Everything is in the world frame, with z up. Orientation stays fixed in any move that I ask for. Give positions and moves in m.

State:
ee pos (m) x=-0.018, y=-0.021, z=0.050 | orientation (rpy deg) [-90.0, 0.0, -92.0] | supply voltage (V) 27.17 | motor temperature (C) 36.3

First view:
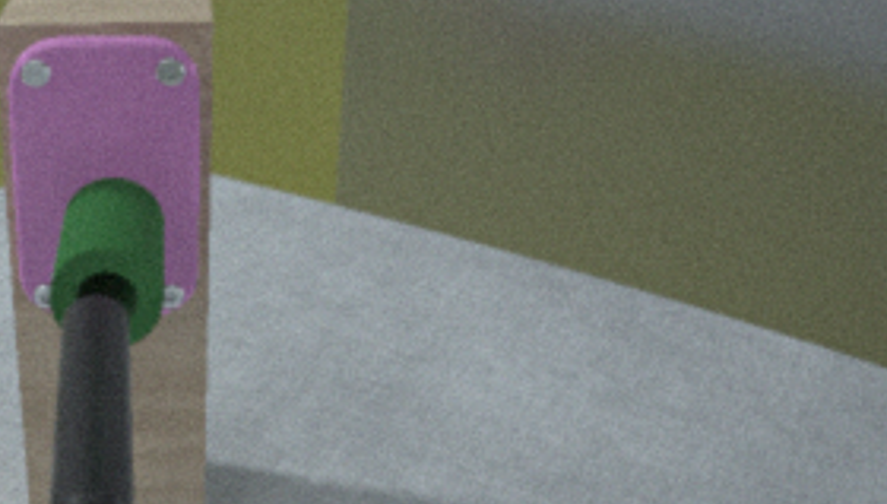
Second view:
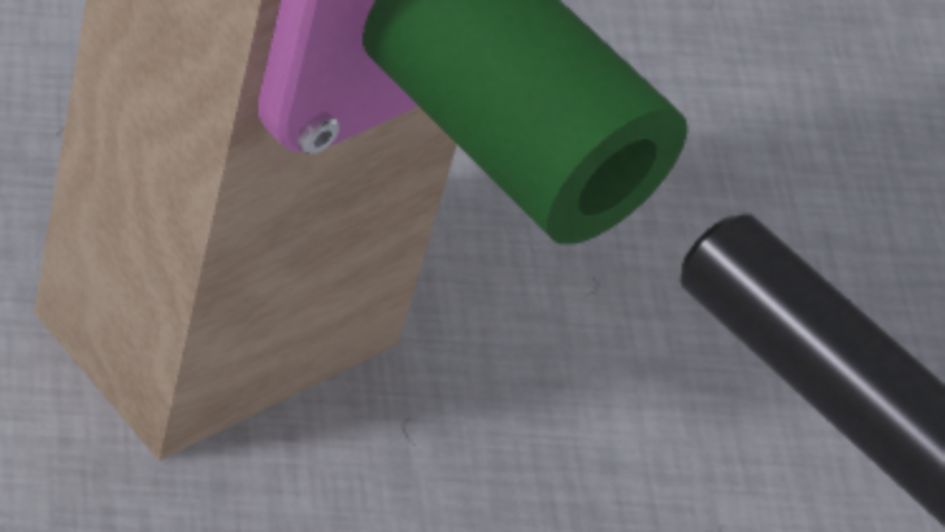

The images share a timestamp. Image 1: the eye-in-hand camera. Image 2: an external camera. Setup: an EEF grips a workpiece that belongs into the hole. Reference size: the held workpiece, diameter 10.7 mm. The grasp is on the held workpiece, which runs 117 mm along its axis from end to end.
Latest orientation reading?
[-90.0, 0.0, -92.0]
